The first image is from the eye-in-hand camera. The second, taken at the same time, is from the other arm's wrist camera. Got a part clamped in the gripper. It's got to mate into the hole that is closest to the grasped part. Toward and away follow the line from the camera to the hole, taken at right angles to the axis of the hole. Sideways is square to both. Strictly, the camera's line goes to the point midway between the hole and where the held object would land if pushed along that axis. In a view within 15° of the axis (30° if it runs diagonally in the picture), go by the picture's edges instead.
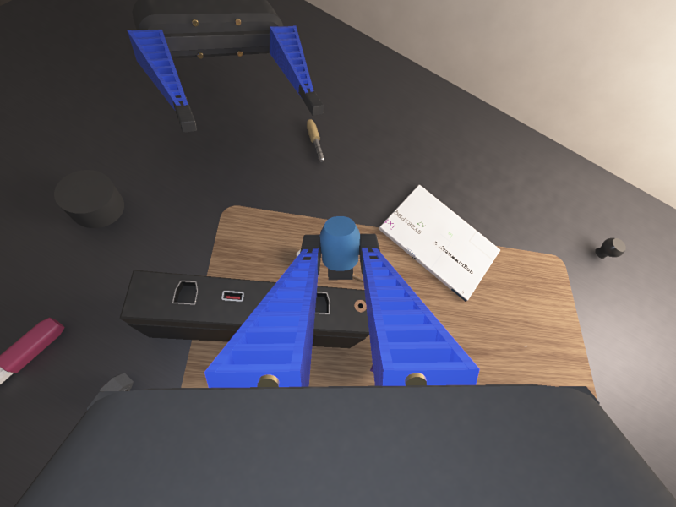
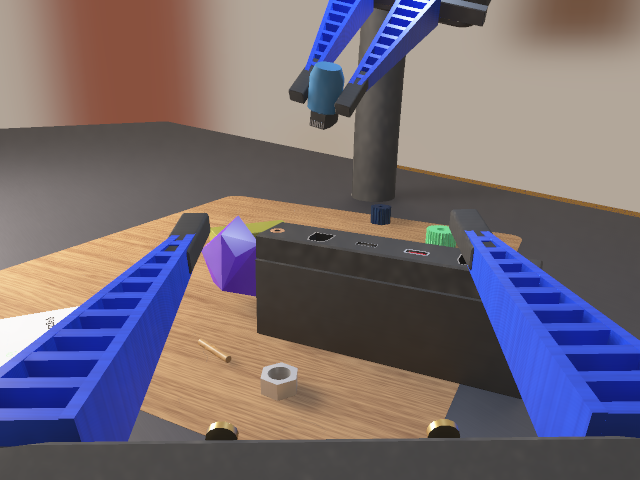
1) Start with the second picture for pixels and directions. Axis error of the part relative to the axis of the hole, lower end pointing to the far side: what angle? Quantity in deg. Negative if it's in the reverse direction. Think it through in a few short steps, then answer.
If it were straight, the part would be seen about 85° from end-on
It's seen about 65° from end-on
Its upper end leans 85 - 65 = 20° to the near side, so its lower end points to the far side
Answer: 20
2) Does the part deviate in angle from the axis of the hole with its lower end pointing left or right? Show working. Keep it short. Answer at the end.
Lower end at [322, 123]
30 mm back along its center line: [327, 72]
If it were straight, that would be at [322, 68]
The difference has a component of 4.7 px right
At about 1.81 px/mm, that's 4.7 / 1.81 = 2.6 mm
Its upper end leans asin(2.6 / 30) = 5° that way, so its lower end points left
Answer: left
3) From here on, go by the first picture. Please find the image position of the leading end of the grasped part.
[340, 269]
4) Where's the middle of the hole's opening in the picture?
[319, 302]
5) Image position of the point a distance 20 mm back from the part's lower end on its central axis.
[340, 244]
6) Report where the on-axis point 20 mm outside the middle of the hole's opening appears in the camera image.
[324, 294]
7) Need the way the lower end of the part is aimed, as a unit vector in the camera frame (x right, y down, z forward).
[0.01, 0.64, 0.77]
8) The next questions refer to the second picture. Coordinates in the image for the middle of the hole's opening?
[320, 237]
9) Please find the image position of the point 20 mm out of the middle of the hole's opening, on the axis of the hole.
[320, 206]
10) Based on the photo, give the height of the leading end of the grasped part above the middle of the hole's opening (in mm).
69.3
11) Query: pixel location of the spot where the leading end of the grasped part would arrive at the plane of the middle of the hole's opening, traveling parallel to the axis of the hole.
[320, 237]
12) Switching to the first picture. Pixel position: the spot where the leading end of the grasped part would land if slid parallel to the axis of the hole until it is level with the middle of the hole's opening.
[319, 302]
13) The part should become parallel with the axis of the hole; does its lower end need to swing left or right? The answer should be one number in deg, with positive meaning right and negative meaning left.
-19
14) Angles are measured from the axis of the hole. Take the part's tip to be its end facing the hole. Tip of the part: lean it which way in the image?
Left
